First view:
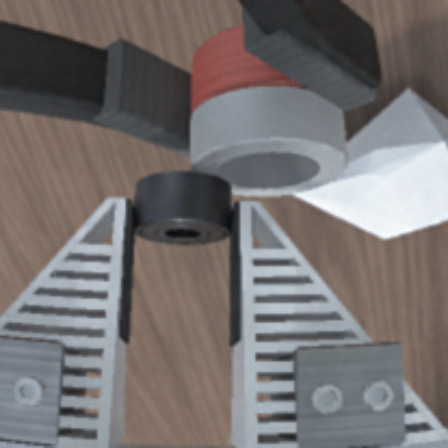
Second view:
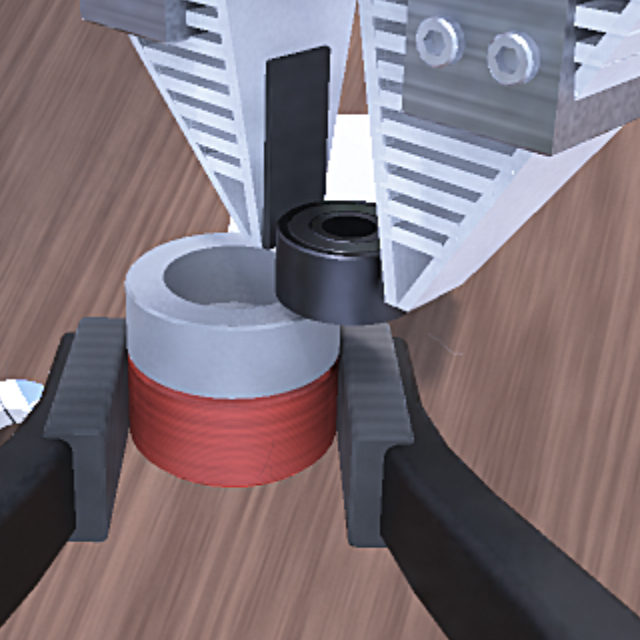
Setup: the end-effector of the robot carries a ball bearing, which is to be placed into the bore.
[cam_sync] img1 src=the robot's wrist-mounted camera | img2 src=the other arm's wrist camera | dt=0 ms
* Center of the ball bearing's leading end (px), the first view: [183, 188]
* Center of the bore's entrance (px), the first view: [268, 171]
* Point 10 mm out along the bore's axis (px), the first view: [270, 224]
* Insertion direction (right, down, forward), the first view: [0.02, -0.87, 0.50]
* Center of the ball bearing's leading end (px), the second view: [346, 291]
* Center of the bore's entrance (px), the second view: [233, 275]
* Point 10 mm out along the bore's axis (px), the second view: [234, 206]
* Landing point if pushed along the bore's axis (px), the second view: [345, 303]
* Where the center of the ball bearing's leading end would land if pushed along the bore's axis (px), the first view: [183, 179]
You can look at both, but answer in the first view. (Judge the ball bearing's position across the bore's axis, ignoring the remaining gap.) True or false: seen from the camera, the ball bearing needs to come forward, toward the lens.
True
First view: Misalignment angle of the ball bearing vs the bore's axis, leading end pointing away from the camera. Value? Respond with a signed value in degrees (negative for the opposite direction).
0
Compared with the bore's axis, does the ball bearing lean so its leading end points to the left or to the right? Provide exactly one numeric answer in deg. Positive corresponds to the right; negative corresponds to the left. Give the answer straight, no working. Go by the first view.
0
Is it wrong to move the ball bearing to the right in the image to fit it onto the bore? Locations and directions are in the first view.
No
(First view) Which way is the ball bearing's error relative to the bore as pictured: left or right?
Left
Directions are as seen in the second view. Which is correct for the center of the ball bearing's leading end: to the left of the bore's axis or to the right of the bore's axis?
Right
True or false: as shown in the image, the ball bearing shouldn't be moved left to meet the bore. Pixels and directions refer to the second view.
False
